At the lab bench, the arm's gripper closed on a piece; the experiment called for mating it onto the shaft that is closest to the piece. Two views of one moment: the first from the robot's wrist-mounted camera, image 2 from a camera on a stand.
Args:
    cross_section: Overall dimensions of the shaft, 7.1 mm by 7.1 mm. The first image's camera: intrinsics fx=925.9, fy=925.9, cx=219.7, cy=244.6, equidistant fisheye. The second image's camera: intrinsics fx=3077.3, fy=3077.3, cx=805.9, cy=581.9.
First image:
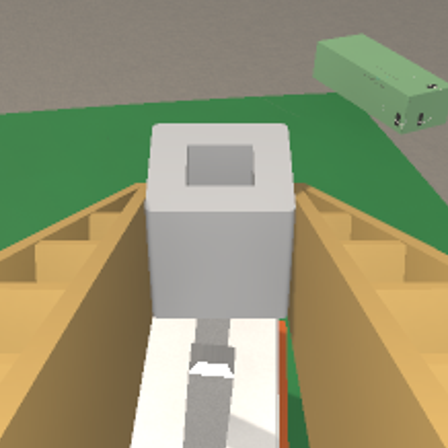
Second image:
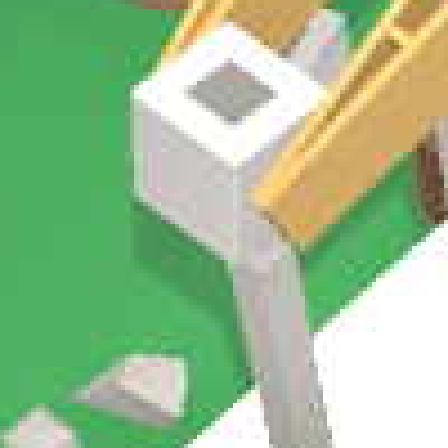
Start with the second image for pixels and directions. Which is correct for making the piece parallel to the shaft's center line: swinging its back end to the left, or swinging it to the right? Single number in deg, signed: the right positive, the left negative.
-8.9

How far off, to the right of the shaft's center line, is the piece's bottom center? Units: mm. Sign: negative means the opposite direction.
-2

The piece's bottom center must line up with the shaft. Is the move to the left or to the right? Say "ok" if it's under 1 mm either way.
Right

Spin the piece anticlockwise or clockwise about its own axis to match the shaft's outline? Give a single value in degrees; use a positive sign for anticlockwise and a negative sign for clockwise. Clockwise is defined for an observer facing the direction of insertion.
-2.8

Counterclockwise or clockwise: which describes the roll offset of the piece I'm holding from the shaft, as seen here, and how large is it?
Counterclockwise, 2.8°.

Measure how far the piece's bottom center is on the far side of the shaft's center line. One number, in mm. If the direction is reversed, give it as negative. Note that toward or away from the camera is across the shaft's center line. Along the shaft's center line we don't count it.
-2

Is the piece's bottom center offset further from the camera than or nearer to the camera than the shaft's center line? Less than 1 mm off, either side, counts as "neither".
Nearer
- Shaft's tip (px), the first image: (212, 354)
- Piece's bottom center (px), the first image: (220, 272)
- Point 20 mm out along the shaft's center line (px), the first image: (222, 250)
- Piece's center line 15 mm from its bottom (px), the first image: (220, 196)
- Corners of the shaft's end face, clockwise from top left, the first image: (199, 343), (227, 345), (226, 364), (197, 362)
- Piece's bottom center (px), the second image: (230, 193)
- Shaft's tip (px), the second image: (257, 241)
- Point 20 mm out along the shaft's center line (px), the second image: (238, 153)
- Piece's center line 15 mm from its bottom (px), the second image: (231, 121)
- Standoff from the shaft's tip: 14 mm
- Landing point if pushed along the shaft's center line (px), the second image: (243, 253)
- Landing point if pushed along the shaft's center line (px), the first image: (213, 341)

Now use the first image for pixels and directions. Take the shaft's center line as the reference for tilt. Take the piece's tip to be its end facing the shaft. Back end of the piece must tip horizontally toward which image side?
Right

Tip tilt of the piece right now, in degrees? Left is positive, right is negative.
-3.9°
